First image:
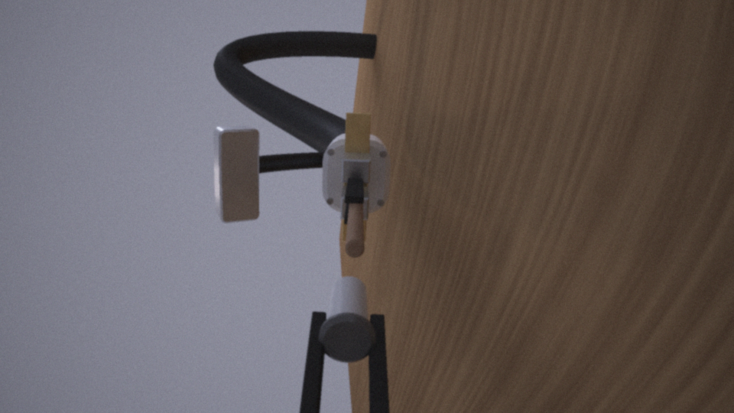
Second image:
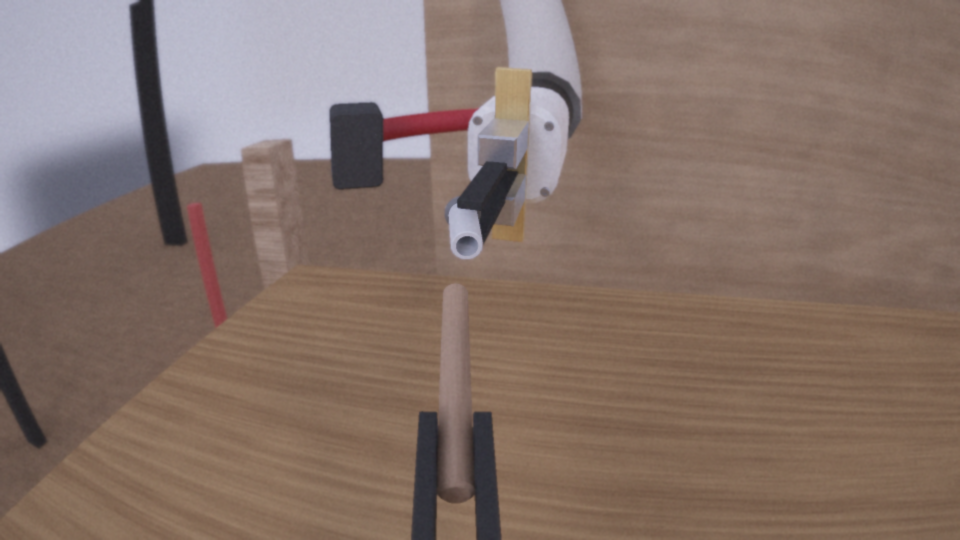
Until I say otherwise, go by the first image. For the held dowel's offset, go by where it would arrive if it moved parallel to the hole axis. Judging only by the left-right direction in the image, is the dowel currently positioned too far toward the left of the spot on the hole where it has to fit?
No
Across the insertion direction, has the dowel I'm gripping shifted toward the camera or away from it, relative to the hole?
It has shifted toward the camera.
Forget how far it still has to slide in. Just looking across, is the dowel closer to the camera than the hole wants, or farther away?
closer
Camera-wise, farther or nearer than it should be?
Nearer
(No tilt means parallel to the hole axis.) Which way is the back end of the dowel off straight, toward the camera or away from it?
Toward the camera, by 3°.
